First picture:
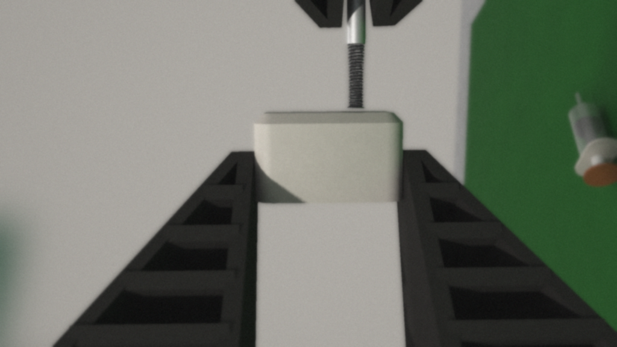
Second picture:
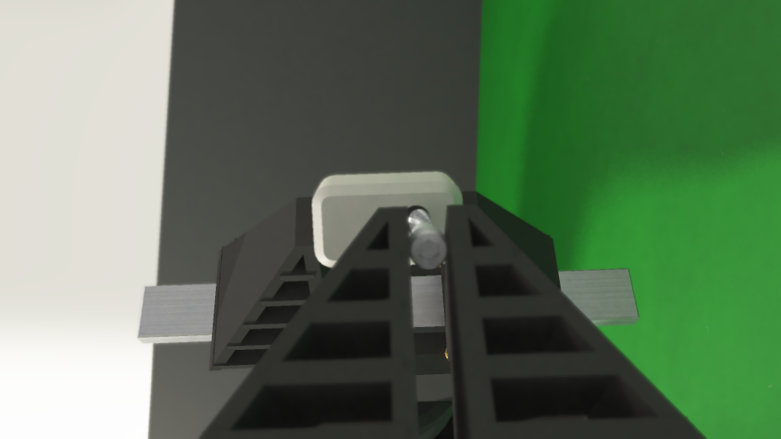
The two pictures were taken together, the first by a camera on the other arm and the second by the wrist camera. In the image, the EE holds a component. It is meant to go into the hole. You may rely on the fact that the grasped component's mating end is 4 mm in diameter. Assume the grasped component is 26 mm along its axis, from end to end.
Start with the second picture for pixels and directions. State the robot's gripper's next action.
It's lined up and straight, so push it straight in.
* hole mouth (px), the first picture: [353, 111]
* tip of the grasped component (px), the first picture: [355, 108]
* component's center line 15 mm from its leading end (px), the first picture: [356, 33]
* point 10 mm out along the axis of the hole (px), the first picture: [353, 61]
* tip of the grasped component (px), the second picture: [418, 219]
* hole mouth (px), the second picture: [416, 219]
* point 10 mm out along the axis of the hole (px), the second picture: [419, 230]
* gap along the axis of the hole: 0.6 mm
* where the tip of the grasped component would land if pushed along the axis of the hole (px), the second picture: [418, 218]
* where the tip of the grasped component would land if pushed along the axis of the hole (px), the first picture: [355, 111]
